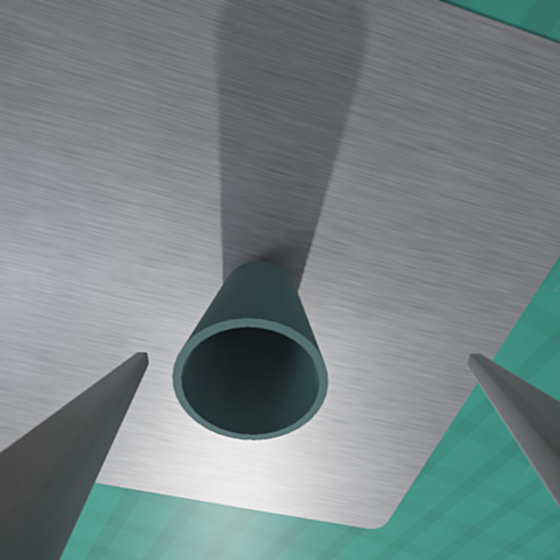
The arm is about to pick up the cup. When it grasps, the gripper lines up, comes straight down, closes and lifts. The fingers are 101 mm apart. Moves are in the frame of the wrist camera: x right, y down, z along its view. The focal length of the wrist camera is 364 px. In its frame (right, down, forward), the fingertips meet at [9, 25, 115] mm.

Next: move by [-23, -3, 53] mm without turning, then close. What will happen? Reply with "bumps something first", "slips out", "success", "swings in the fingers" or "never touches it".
success

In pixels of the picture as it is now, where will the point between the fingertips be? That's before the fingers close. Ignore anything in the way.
[250, 327]

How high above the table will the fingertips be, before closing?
45 mm

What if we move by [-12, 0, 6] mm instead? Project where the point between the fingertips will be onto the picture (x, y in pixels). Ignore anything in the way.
[271, 354]

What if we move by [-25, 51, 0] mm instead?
[228, 519]

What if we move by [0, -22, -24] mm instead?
[316, 291]

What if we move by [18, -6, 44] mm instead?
[341, 323]
